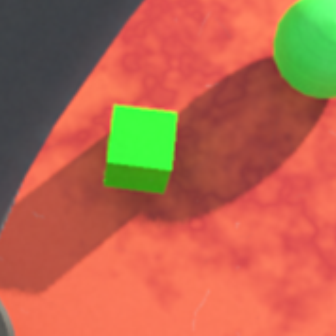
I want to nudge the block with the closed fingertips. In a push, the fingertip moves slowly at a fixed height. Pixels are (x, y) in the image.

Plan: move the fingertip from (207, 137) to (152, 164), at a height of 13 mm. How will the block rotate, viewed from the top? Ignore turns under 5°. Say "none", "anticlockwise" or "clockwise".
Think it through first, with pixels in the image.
In the image, it goes mostly left.
The center of mass is at (139, 149).
The push's line passes below the center of mass.
Pushing left, below the center of mass, turns it clockwise.
Answer: clockwise
